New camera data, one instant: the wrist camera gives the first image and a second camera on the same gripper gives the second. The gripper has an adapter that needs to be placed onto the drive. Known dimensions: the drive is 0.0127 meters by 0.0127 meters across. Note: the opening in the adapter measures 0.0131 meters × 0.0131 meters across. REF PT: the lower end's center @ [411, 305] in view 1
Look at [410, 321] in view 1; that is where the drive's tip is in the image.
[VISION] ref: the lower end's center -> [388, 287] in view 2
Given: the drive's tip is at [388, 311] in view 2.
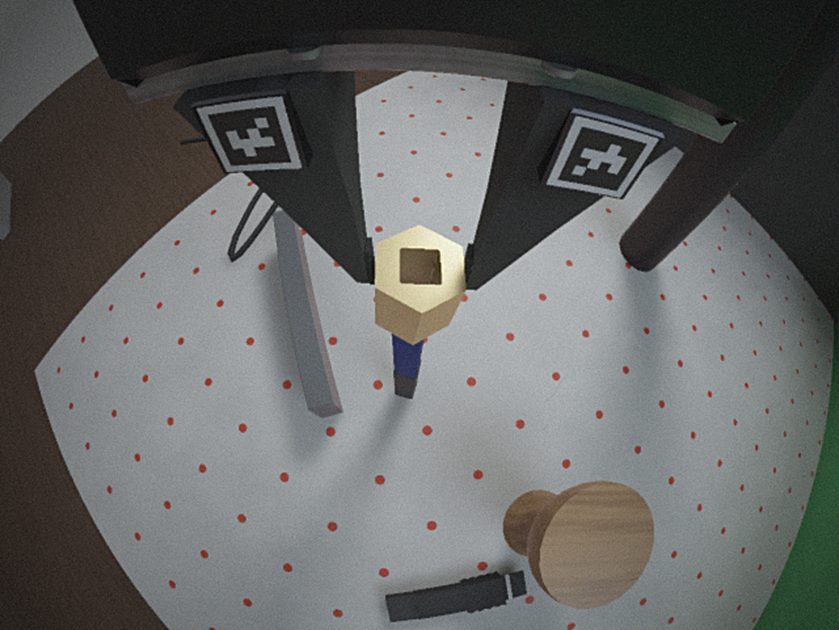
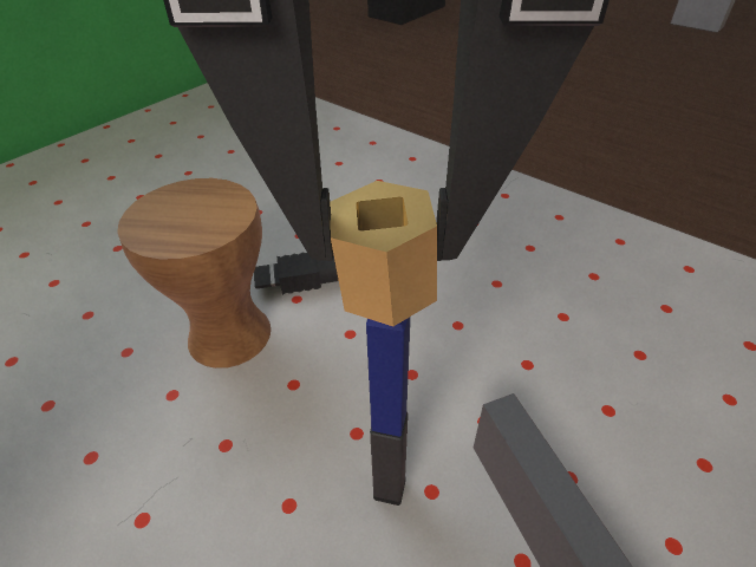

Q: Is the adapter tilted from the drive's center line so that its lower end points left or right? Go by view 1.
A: Left
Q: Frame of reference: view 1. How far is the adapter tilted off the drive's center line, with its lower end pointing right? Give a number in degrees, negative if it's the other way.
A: -4
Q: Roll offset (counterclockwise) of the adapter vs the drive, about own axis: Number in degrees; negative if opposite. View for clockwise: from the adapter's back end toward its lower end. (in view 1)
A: 17
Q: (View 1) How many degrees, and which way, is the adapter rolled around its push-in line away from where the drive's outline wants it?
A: 17° counterclockwise.
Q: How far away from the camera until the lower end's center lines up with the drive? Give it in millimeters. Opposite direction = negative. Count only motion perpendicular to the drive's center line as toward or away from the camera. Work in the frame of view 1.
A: -2
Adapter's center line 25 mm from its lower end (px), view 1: [419, 271]
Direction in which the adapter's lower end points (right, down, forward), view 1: [-0.11, 0.40, 0.91]
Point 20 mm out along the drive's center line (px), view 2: [388, 265]
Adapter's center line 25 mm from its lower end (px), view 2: [382, 223]
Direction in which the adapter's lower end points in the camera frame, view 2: [0.08, 0.71, 0.70]
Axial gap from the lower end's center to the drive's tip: 12 mm
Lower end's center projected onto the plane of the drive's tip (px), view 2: [388, 314]
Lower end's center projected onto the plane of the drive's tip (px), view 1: [411, 317]
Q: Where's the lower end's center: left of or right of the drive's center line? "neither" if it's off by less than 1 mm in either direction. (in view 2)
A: neither
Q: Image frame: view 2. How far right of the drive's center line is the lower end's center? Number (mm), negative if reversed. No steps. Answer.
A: 0
